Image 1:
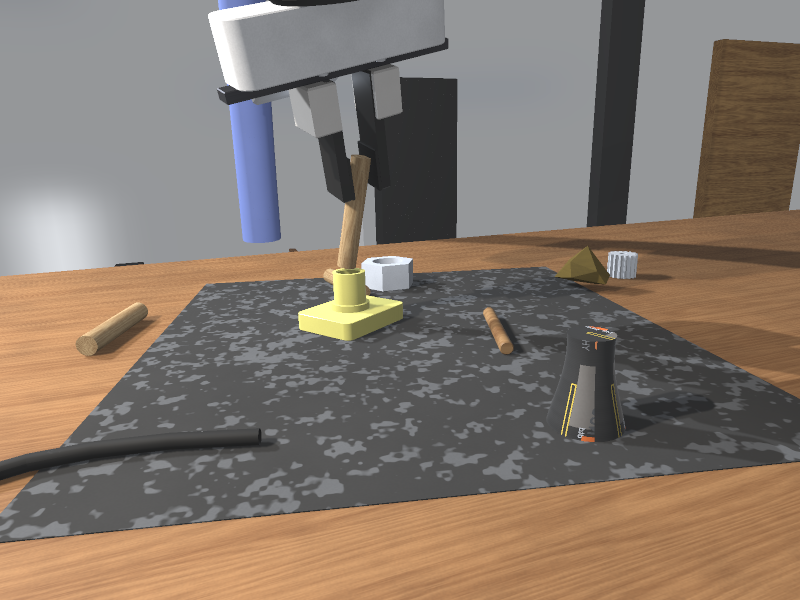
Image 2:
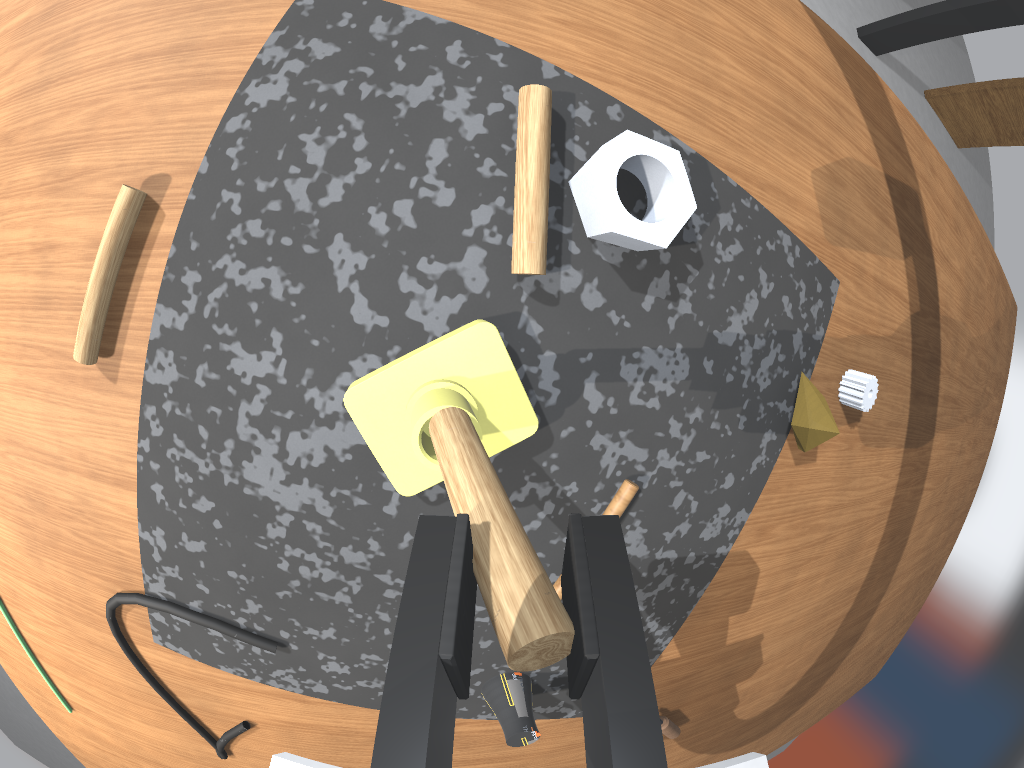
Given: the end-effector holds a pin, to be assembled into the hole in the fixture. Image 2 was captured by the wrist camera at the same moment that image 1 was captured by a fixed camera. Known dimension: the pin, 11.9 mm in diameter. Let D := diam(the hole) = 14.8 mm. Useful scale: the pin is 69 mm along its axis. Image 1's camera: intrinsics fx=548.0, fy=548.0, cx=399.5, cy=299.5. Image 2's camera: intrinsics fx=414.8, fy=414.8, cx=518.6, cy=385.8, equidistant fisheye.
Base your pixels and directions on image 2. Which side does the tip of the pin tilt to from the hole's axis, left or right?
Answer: left
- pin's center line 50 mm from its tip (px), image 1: (356, 188)
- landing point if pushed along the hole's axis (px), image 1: (346, 269)
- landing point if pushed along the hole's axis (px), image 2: (449, 423)
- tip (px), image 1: (346, 265)
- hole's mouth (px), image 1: (348, 271)
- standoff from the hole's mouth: 3 mm

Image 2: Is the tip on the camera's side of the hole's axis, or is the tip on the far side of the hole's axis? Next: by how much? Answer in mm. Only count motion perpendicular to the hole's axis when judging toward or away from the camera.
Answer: camera's side, 5 mm

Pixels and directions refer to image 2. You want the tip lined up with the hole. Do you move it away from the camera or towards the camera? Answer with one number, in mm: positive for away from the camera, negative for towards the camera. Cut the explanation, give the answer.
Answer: +5
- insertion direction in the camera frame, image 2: [-0.25, -0.24, 0.94]
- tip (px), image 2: (450, 426)
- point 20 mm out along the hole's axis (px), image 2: (454, 469)
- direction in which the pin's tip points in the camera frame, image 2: [-0.33, -0.43, 0.84]
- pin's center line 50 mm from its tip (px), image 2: (505, 565)

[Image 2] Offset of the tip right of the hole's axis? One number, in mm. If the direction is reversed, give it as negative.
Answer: +2

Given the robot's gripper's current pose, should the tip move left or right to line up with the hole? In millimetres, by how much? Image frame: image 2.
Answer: left, 2 mm

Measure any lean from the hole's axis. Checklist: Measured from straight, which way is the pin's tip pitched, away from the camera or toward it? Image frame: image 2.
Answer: The tip is pitched 13° toward the camera.
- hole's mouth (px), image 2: (447, 439)
